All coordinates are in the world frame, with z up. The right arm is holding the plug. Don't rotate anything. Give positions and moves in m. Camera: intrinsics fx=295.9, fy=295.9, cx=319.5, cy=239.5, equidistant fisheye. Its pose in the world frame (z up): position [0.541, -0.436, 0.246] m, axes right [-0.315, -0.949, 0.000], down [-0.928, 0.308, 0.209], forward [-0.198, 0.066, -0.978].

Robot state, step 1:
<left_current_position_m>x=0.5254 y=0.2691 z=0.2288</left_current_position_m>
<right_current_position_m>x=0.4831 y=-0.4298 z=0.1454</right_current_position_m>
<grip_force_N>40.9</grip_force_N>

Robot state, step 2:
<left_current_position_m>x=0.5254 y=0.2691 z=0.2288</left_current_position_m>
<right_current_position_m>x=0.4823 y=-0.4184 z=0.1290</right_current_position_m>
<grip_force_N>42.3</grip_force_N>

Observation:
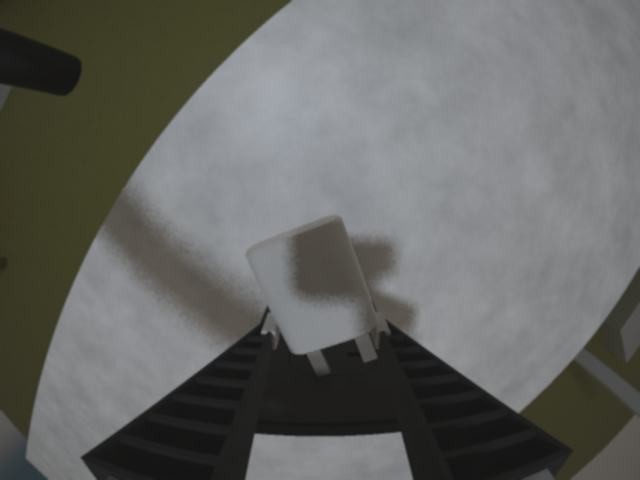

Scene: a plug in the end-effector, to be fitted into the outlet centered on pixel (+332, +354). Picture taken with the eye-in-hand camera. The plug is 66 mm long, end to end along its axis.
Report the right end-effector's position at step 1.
x=0.4831 y=-0.4298 z=0.1454
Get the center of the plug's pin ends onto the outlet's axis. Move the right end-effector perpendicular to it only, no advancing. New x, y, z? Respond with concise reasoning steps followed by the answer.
Now at x=0.4823 y=-0.4184 z=0.1290
Move by x=0.0019 y=0.0056 z=-0.0190
x: 0.4823 + 0.0019 = 0.4842
y: -0.4184 + 0.0056 = -0.4128
z: 0.1290 - 0.0190 = 0.1100
So: x=0.4842 y=-0.4128 z=0.1100
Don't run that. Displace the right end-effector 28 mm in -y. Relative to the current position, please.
x=0.0000 y=-0.0280 z=0.0000
